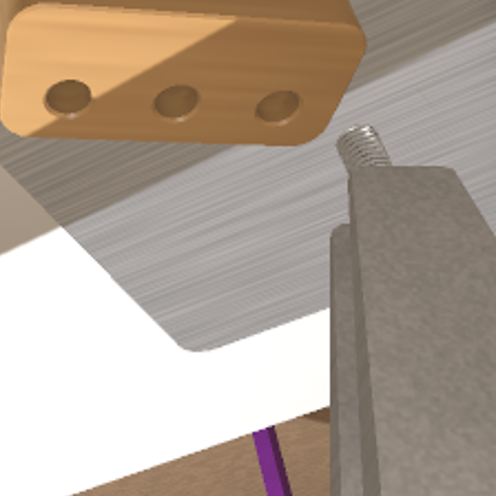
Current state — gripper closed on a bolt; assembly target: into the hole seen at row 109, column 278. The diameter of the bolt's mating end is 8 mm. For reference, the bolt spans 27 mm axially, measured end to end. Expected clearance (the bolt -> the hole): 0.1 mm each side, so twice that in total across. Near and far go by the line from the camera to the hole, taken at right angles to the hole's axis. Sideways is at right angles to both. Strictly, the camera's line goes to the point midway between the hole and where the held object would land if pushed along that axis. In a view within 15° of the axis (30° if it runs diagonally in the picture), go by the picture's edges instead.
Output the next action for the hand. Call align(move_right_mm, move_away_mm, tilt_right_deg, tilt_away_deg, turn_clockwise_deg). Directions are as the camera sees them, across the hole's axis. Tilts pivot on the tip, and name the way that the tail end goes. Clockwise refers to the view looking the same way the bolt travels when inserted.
align(-11.2, -5.5, -2, 0, 0)

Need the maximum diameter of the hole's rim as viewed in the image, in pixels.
44

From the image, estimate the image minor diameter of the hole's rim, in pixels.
29

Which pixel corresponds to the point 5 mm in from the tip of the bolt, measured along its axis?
[364, 157]

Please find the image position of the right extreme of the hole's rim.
[299, 100]

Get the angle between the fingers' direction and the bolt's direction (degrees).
9

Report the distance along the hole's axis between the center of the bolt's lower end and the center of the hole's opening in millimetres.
9.2 mm

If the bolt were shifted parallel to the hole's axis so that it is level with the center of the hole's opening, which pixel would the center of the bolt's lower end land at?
[341, 104]

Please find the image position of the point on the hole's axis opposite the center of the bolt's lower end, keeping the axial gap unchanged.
[291, 143]
